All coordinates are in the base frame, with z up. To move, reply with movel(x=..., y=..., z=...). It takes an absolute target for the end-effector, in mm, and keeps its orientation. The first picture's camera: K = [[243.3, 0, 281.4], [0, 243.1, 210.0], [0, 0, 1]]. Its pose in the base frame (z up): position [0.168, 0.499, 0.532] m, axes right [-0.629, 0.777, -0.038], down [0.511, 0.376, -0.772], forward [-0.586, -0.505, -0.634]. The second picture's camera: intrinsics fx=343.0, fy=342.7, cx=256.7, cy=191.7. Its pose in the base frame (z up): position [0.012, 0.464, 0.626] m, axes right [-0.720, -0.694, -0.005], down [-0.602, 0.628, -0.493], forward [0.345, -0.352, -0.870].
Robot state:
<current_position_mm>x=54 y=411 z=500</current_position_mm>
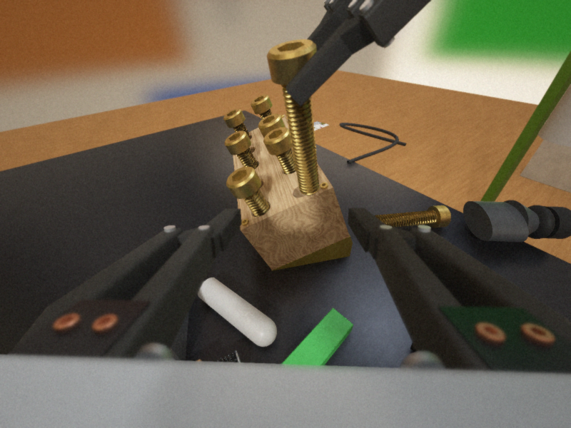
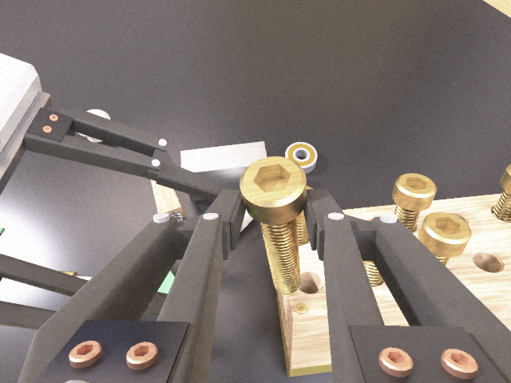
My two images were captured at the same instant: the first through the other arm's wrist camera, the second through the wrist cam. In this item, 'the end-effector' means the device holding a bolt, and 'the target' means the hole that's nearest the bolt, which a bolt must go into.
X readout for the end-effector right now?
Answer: 54 mm
